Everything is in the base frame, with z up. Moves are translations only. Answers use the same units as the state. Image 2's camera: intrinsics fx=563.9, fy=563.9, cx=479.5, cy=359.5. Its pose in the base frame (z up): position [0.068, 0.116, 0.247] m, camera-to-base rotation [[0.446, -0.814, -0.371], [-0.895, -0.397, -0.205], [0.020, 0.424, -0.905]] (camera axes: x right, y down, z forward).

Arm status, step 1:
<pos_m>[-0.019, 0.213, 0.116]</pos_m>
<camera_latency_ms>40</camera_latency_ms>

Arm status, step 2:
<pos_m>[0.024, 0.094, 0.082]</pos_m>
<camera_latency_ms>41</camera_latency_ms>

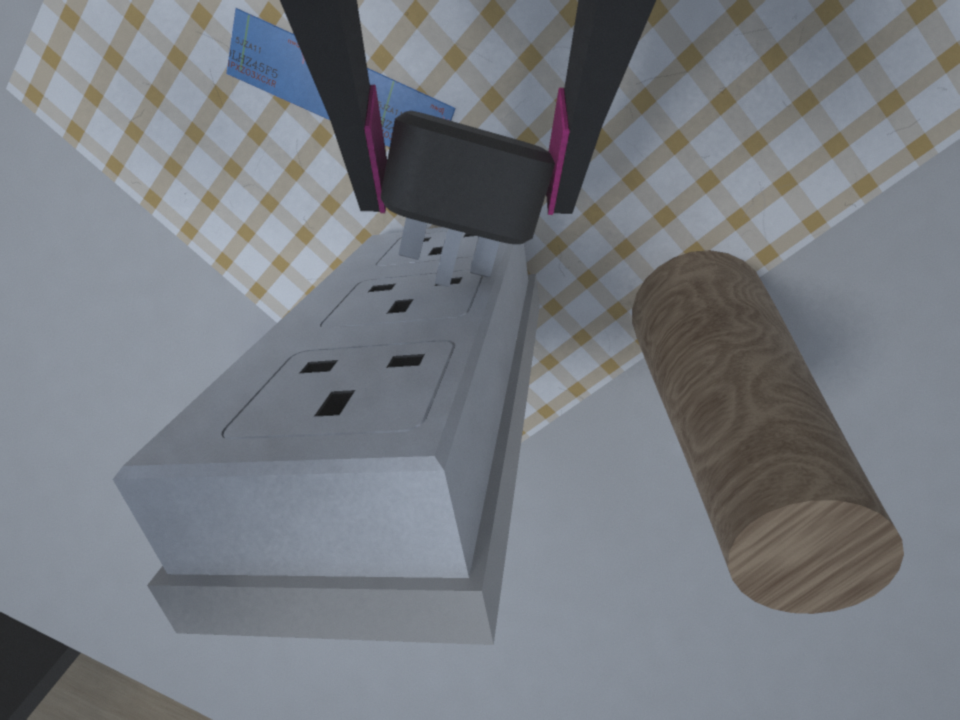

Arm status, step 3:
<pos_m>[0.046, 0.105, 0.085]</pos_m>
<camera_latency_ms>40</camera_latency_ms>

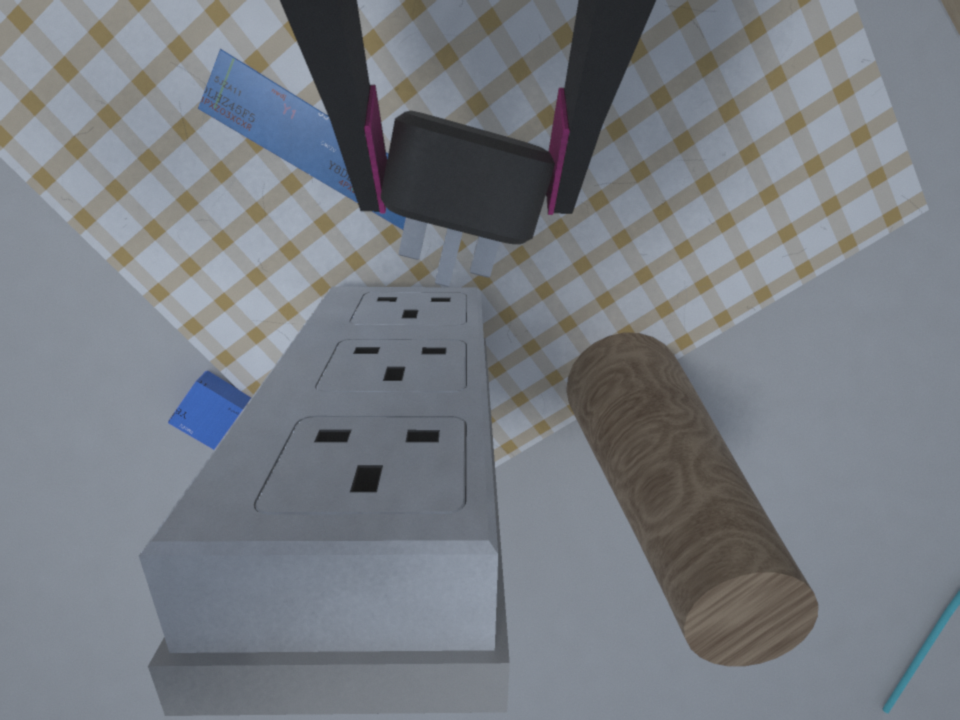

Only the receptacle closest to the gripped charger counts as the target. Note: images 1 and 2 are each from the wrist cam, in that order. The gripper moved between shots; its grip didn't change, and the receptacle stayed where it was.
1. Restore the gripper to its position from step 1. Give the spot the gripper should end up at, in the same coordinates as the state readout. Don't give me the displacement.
[-0.019, 0.213, 0.116]
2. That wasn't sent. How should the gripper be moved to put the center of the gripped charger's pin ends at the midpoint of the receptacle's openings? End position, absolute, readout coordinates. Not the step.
[0.013, 0.106, 0.084]
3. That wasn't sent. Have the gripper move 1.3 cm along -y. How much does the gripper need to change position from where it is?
[0.000, -0.013, 0.000]
